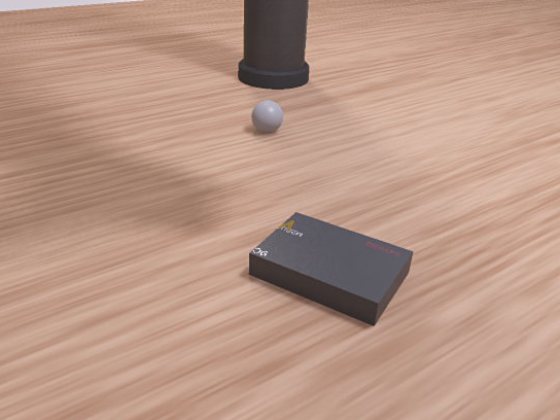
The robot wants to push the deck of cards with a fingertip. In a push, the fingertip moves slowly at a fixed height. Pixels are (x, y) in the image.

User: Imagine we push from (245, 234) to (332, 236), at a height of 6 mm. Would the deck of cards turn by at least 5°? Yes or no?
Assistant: Yes
